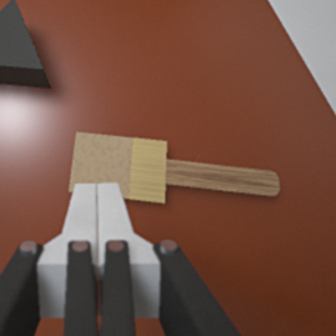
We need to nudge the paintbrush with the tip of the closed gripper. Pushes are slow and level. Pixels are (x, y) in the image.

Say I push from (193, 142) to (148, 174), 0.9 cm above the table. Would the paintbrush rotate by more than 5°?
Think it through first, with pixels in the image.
In the image, it goes mostly left.
The center of mass is at (154, 170).
The push's line passes through the center of mass.
Pushing left, through the center of mass, slides it with almost no turn.
Answer: No
